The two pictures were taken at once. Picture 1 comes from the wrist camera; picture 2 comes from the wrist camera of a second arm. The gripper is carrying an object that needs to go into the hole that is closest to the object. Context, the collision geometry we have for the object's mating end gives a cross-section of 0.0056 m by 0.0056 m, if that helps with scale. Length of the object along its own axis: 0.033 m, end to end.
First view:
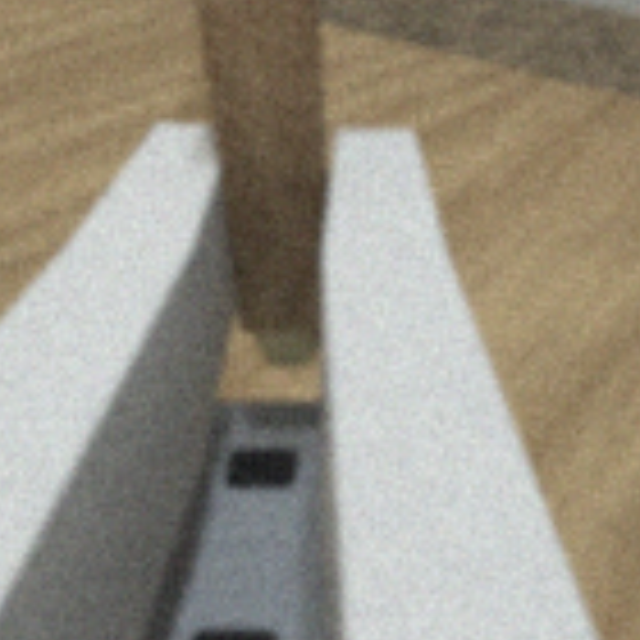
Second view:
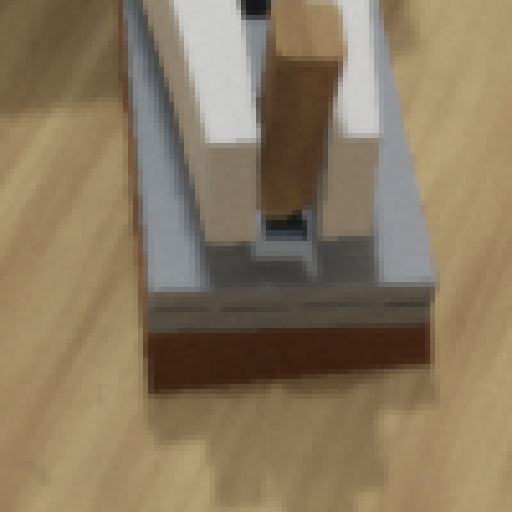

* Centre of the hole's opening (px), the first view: [262, 468]
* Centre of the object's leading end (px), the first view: [293, 358]
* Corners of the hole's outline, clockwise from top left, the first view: [230, 447], [301, 448], [296, 489], [221, 489]
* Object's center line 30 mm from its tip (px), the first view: [261, 19]
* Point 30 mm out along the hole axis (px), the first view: [245, 142]
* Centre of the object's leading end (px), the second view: [274, 208]
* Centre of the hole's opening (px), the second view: [284, 225]
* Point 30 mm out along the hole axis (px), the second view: [303, 68]
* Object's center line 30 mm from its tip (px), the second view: [305, 48]
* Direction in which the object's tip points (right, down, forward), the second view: [-0.13, 0.60, 0.79]
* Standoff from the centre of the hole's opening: 8.3 mm
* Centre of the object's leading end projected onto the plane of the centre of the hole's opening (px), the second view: [269, 249]
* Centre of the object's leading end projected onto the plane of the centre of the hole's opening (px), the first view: [296, 439]
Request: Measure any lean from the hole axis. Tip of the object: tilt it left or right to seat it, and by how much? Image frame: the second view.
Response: Right by 3.3°
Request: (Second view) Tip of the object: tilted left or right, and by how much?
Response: Left by 3.3°
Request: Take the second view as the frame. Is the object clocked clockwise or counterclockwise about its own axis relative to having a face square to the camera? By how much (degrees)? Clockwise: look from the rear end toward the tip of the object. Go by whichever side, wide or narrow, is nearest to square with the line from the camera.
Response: Hard to tell from this view: somewhere between 6.0° counterclockwise and 49.0° counterclockwise. A closer look or another angle would help.
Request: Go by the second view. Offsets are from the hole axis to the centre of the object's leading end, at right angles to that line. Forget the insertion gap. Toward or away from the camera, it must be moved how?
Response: Away from the camera
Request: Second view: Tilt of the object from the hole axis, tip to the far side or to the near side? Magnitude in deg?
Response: Far side, 1.2°
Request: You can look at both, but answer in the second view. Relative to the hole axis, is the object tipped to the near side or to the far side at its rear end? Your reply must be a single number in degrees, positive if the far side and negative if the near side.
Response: -1.2
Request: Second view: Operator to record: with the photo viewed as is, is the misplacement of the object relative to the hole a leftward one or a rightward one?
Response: Leftward
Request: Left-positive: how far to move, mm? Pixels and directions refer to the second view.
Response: -1.8 mm
